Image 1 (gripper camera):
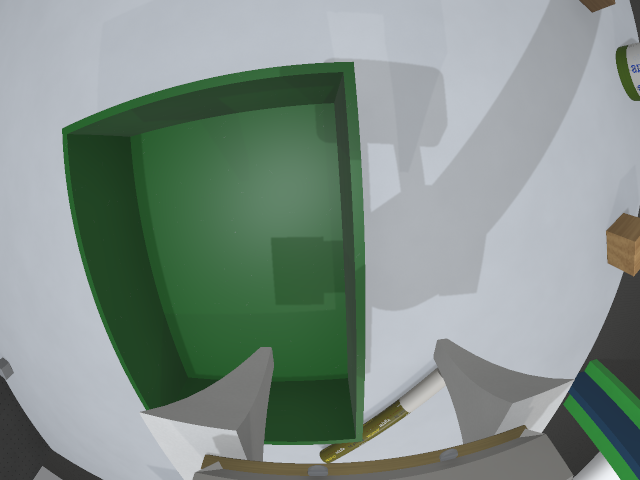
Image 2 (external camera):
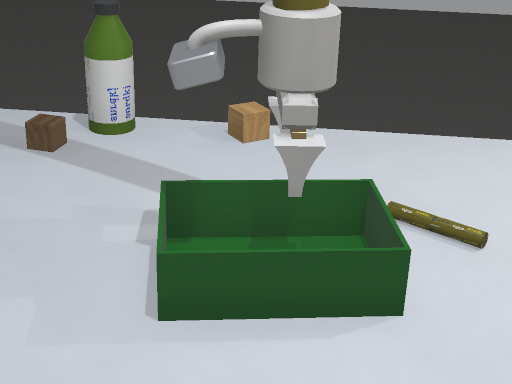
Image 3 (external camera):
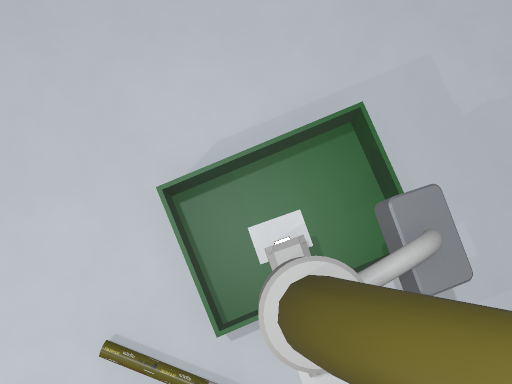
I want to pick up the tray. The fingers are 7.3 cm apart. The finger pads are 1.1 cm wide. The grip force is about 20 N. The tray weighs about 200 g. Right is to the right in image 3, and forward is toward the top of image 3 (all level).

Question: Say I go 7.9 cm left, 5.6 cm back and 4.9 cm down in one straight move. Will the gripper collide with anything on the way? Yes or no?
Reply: Yes
